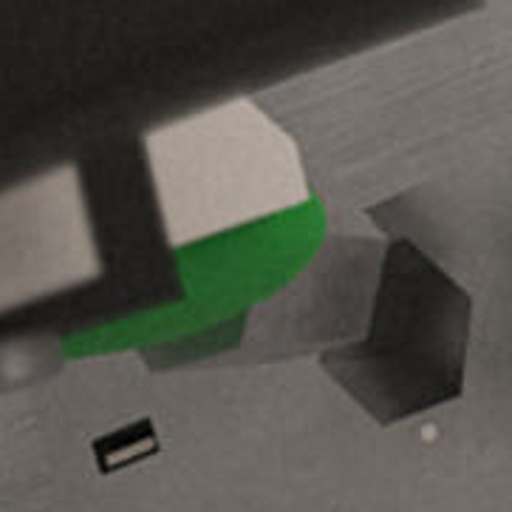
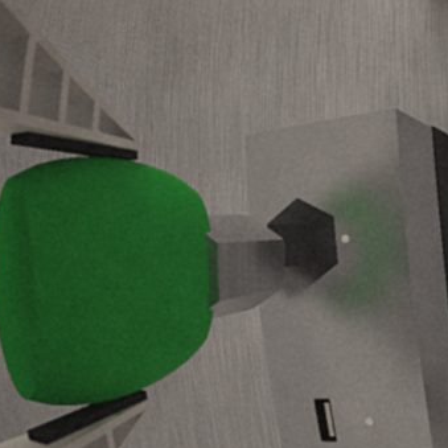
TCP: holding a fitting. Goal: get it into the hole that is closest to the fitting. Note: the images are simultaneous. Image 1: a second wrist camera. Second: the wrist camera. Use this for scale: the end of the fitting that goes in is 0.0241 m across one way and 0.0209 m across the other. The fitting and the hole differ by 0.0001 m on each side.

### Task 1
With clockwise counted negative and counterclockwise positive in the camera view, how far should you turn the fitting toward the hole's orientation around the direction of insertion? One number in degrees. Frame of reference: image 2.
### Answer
+6°
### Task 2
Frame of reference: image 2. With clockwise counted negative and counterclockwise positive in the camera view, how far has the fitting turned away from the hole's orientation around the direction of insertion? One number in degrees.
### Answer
-6°
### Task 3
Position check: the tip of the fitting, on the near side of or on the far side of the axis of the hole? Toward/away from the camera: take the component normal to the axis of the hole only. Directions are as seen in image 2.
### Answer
far side
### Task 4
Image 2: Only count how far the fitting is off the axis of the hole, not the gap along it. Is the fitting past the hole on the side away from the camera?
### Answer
Yes
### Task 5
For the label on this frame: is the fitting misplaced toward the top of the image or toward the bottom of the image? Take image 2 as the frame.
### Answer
Bottom
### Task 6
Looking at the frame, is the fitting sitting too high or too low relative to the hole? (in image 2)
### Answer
Too low
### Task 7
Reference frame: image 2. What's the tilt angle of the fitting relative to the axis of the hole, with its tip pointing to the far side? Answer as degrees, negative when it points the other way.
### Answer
0
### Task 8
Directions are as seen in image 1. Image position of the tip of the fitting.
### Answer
(310, 265)
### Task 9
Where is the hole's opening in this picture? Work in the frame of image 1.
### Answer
(393, 332)
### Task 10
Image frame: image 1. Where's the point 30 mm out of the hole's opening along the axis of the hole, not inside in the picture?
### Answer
(268, 340)
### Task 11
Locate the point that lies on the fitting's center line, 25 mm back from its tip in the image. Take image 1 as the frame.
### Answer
(193, 260)
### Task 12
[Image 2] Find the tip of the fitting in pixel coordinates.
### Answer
(252, 262)
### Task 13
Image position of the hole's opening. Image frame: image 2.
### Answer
(301, 243)
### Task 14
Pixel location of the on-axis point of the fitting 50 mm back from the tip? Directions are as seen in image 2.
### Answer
(112, 278)
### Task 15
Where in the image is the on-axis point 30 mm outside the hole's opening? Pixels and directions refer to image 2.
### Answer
(236, 248)
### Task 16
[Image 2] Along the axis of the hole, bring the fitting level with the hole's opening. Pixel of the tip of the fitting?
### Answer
(271, 259)
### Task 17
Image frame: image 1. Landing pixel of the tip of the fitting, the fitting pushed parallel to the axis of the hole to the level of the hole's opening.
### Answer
(345, 267)
